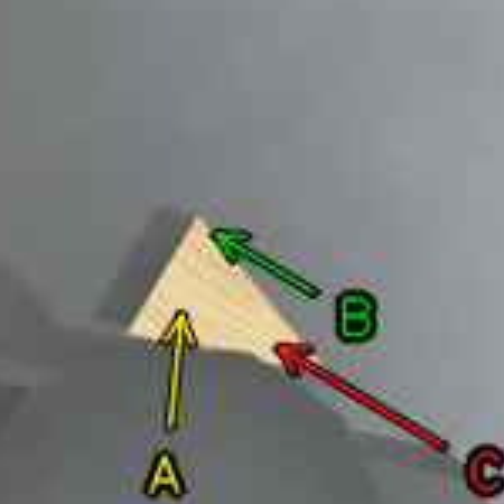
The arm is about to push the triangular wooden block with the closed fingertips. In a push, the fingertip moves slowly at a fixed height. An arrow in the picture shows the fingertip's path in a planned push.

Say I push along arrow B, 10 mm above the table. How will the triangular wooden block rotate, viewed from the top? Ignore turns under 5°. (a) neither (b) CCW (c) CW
b
